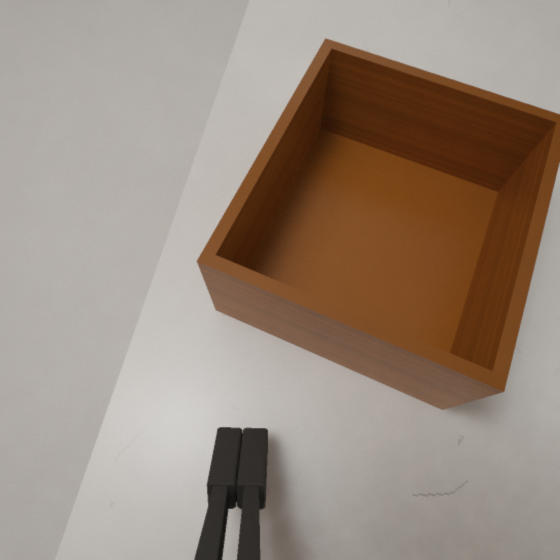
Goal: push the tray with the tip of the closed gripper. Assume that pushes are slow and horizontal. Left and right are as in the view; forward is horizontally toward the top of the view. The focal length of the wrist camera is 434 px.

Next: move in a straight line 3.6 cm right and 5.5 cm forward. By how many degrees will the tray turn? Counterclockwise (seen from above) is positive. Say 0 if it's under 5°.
0
